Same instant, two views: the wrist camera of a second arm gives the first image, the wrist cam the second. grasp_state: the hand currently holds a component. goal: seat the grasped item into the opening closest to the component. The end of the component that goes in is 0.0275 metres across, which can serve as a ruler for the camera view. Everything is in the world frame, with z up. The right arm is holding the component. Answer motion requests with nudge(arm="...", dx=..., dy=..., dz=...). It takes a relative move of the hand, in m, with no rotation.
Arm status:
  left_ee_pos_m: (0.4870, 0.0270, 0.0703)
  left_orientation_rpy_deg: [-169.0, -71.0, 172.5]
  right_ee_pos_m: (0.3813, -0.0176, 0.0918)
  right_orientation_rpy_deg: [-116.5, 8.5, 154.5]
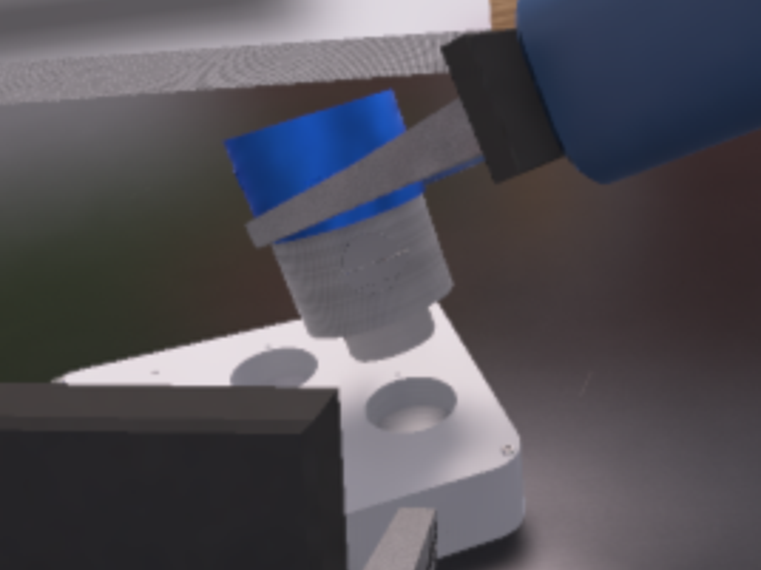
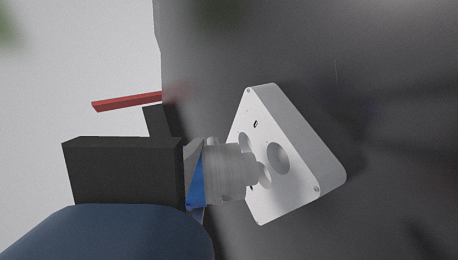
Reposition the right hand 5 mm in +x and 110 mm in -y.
nudge(arm="right", dx=0.0050, dy=-0.1100, dz=0.0000)
